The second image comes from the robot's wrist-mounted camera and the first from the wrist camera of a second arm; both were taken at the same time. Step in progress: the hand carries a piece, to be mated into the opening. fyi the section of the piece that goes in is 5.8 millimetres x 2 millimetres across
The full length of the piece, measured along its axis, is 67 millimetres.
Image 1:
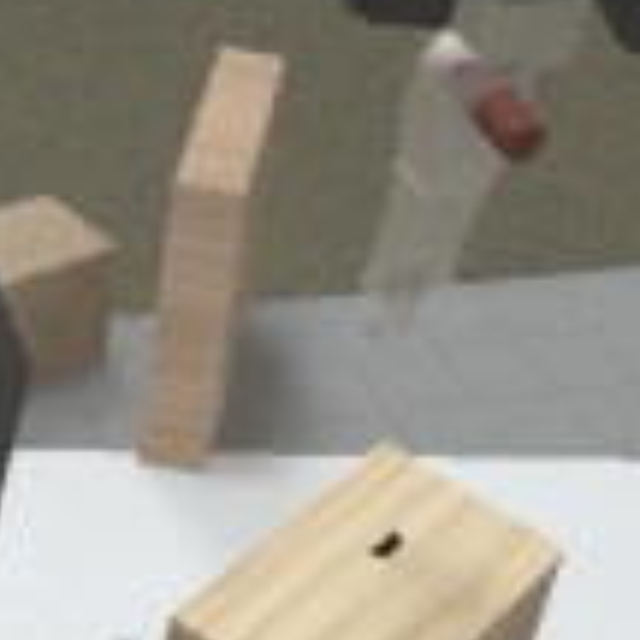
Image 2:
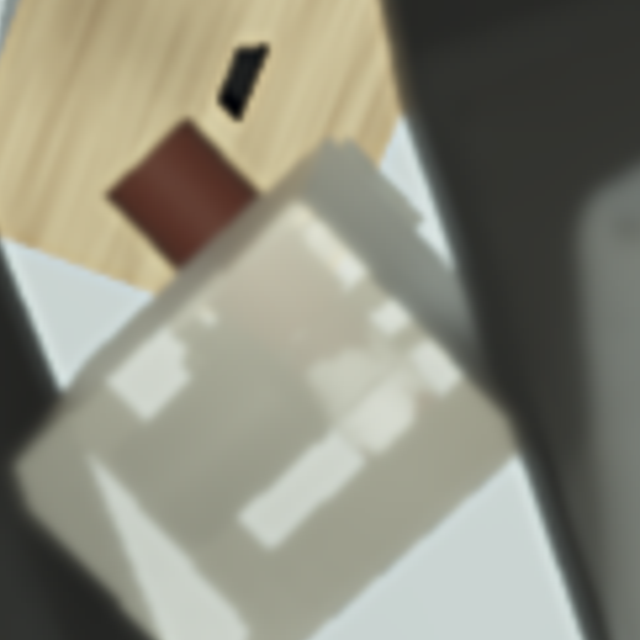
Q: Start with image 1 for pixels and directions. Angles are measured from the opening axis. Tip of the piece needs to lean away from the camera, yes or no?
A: No

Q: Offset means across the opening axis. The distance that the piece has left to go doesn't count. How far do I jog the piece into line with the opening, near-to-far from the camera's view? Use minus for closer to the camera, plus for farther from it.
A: -1 mm

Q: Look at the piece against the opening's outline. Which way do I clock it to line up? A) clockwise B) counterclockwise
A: B

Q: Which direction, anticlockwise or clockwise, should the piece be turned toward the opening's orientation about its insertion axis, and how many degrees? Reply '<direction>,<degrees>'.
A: anticlockwise,25.1

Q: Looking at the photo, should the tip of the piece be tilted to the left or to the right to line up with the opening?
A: To the right.

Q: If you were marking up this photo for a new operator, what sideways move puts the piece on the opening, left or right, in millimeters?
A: Right, 7 mm
